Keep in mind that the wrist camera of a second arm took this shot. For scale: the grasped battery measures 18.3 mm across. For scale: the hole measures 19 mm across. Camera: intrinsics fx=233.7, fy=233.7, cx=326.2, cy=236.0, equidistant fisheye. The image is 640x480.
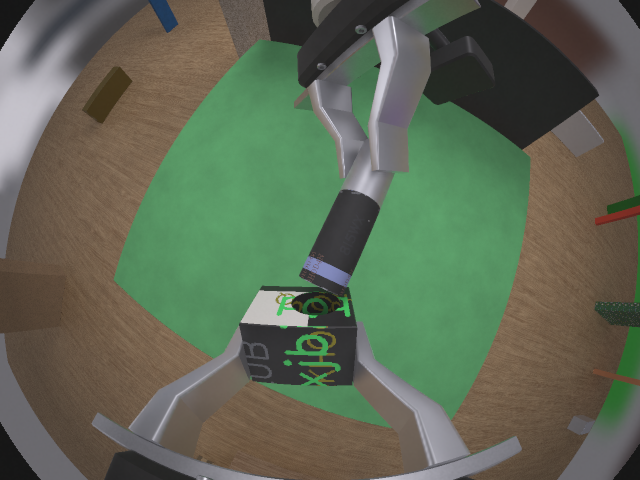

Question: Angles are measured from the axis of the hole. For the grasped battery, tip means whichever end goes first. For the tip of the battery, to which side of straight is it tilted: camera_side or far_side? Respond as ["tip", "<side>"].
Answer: ["tip", "camera_side"]
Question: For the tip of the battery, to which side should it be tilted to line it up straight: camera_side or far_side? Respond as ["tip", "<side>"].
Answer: ["tip", "far_side"]
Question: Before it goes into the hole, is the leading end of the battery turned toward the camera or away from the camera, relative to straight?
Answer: toward
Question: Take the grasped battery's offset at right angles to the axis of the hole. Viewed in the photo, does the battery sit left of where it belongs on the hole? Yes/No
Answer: No
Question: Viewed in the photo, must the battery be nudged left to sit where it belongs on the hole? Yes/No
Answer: Yes
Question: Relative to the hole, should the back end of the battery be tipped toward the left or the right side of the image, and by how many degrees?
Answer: Toward the left side, 26 degrees
